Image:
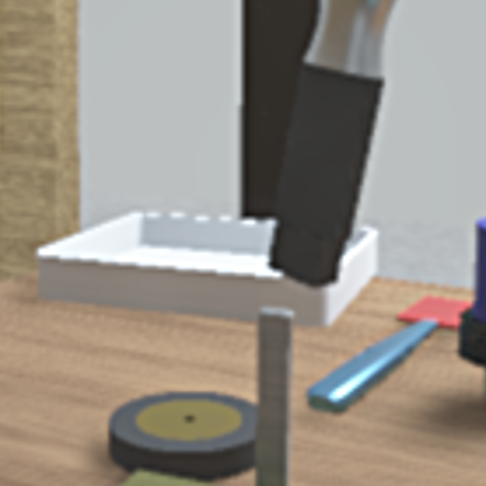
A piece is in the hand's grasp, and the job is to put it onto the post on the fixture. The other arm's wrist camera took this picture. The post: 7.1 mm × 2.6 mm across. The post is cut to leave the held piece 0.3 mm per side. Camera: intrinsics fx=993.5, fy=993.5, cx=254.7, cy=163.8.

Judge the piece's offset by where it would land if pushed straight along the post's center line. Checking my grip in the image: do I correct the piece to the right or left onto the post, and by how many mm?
Left, 5 mm
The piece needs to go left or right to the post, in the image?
Left
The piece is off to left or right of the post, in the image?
Right
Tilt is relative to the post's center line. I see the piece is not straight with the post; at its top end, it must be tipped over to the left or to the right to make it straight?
It must be tipped to the left.
